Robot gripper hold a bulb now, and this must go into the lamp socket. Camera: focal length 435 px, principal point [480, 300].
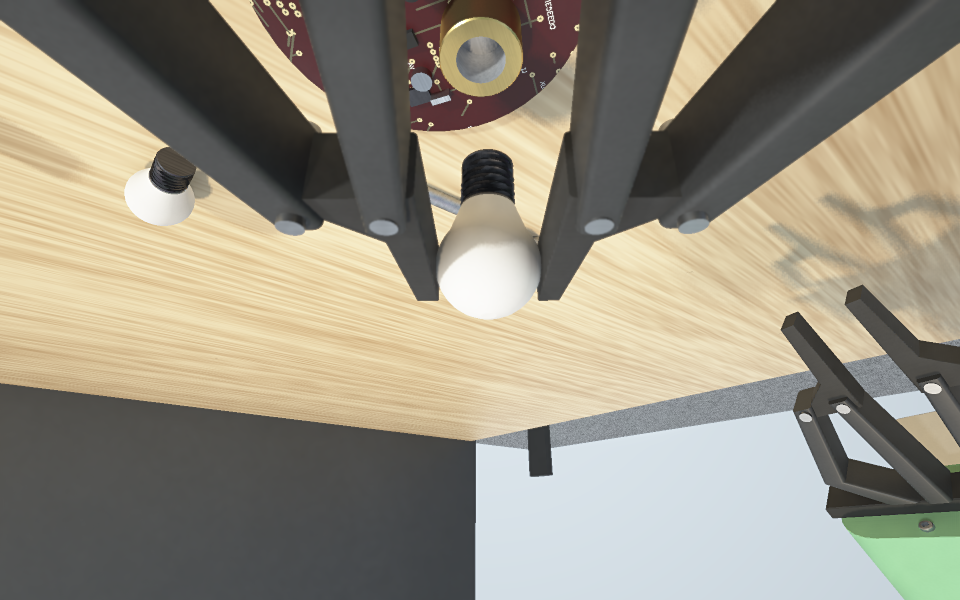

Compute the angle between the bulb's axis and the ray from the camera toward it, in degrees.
50°

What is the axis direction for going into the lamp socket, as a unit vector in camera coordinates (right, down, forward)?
[0.00, -0.89, 0.45]

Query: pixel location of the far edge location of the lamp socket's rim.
[481, 83]

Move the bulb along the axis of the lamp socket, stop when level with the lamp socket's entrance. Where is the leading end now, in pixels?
[486, 70]

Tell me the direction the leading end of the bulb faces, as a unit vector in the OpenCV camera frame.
[0.00, -0.92, 0.38]

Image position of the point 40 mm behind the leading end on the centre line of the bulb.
[488, 307]

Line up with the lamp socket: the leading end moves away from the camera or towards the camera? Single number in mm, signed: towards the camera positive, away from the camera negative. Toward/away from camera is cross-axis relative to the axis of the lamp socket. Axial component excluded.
3.0

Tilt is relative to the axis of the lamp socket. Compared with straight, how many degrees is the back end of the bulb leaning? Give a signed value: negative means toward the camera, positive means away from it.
+4°

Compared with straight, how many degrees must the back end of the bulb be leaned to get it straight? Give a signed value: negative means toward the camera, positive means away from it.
-4°

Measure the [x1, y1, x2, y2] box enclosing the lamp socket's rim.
[456, 36, 505, 83]

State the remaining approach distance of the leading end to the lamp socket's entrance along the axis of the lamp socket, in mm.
38.2 mm

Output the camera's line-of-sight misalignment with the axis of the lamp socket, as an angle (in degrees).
35°

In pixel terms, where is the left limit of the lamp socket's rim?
[456, 61]

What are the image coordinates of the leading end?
[487, 165]

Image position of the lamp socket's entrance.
[480, 61]
